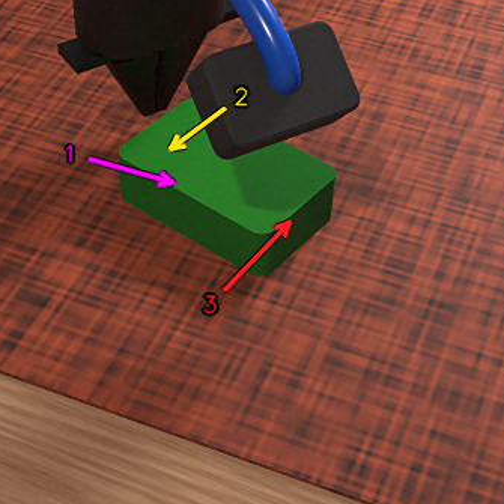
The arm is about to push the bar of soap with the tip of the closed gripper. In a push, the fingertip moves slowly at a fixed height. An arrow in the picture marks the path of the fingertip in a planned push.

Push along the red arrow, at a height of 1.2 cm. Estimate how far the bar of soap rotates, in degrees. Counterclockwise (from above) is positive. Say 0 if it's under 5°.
31
